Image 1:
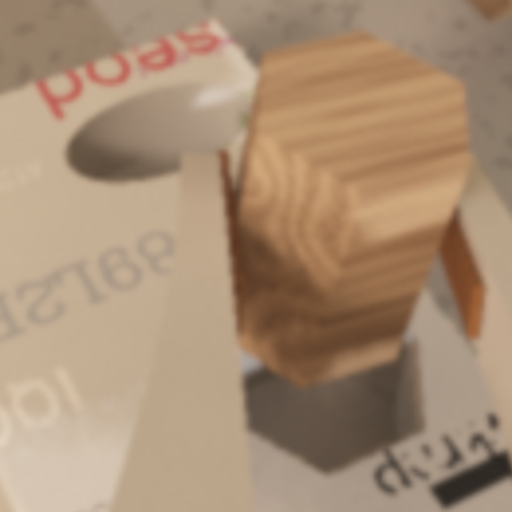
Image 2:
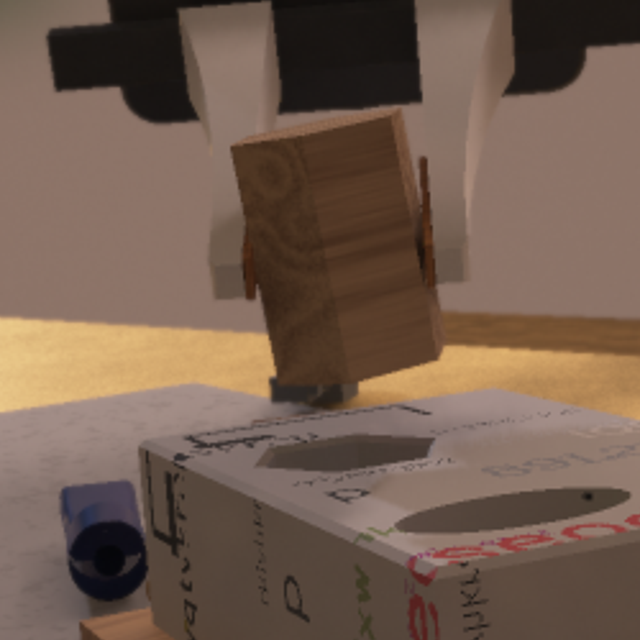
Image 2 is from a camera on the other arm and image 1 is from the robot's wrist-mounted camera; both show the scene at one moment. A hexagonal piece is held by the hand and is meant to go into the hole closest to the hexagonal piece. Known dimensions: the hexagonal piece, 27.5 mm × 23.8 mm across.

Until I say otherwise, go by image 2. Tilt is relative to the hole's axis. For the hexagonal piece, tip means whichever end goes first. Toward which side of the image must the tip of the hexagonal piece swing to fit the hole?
Left

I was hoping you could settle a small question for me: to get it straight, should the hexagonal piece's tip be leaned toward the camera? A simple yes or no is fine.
Yes

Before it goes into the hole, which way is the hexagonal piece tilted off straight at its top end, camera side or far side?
Camera side

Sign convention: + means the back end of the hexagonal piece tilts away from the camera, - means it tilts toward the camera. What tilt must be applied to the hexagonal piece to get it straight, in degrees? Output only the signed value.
+3

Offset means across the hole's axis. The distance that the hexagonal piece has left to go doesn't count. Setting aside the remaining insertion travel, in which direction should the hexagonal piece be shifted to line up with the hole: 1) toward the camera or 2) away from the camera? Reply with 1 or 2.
2

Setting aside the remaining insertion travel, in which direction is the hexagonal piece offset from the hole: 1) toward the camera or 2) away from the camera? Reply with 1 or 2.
1

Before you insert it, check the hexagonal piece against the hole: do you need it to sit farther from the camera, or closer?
Farther

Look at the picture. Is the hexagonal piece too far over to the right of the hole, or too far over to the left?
right
